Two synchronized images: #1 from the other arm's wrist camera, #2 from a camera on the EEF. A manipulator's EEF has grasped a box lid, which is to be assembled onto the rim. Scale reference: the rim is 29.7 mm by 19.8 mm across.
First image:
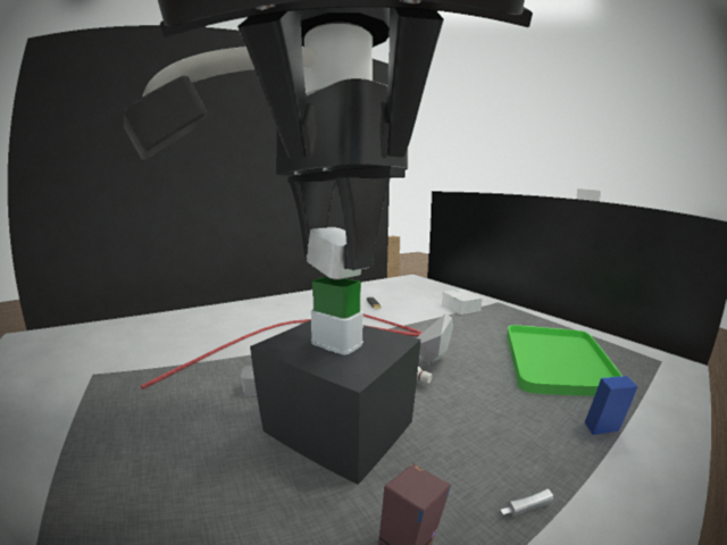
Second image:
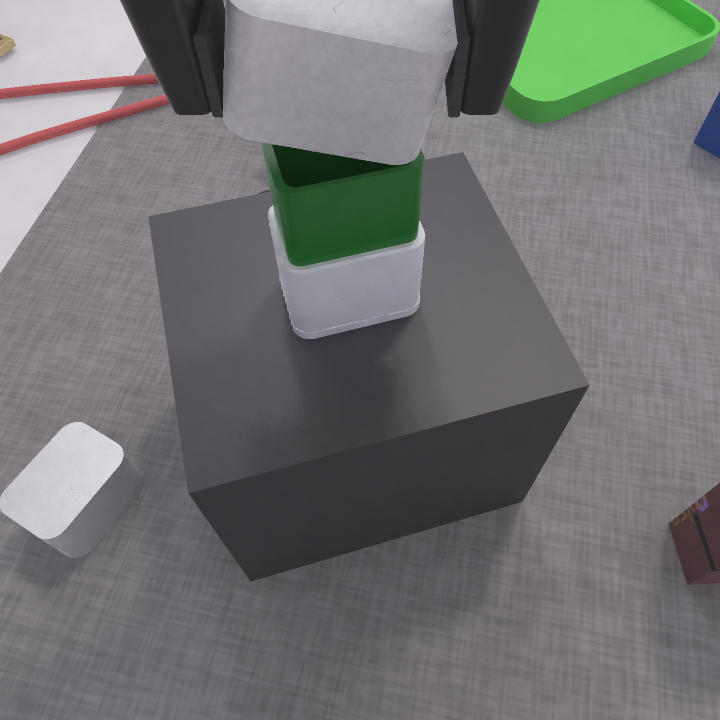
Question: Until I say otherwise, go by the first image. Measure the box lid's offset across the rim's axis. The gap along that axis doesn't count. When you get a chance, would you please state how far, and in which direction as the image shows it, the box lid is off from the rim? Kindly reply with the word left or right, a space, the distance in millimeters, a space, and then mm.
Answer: left 2 mm
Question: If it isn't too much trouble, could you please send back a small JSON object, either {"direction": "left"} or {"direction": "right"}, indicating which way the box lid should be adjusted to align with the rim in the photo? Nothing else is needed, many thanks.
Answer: {"direction": "right"}
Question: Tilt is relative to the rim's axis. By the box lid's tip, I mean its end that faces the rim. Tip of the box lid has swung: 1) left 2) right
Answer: 1
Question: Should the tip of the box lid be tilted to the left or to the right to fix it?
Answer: The tip should be tilted to the right.
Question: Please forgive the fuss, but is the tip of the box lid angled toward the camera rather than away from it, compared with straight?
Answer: No
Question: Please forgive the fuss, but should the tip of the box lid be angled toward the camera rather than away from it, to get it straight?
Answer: Yes
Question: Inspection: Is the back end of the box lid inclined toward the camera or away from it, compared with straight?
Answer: The back end is inclined 10° toward the camera.
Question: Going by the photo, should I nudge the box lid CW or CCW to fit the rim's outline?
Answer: Nudge it 16° CCW.
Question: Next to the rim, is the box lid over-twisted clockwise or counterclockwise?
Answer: clockwise
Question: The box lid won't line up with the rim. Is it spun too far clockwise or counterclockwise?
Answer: It's spun 16° too far clockwise.
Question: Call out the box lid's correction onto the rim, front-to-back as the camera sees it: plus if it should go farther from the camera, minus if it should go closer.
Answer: -1 mm
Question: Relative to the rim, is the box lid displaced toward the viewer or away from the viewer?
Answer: Away from the viewer
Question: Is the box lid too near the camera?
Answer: No
